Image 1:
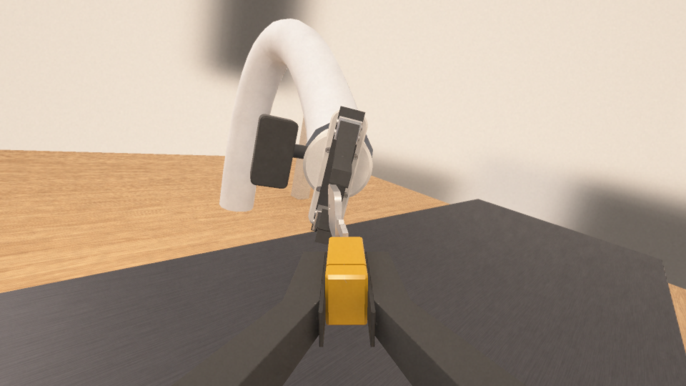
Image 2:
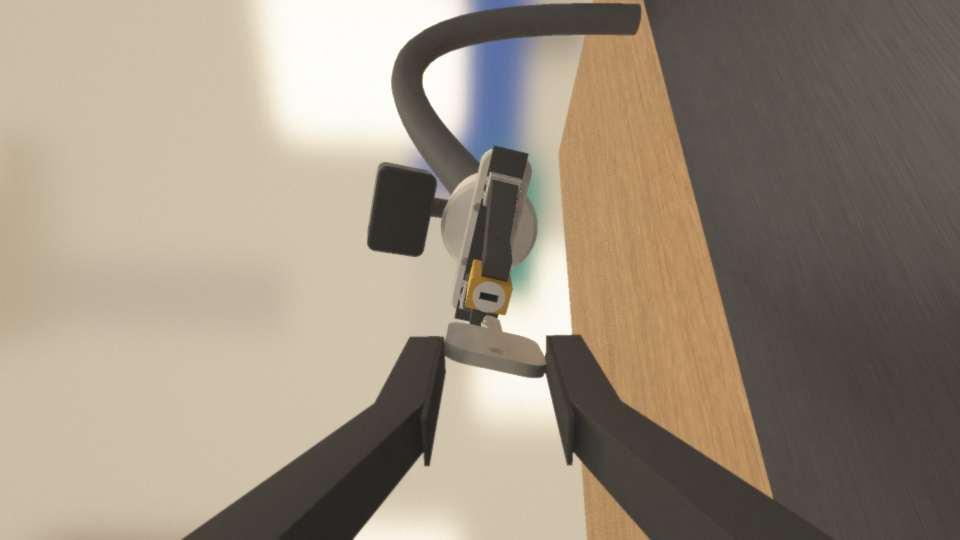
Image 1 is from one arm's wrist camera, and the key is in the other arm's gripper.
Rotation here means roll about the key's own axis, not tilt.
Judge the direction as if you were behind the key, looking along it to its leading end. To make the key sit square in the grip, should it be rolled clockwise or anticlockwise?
anticlockwise
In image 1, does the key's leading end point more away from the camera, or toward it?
toward
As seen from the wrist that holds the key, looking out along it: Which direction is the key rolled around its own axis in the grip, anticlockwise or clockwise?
clockwise
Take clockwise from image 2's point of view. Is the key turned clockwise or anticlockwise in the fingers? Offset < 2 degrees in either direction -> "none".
clockwise
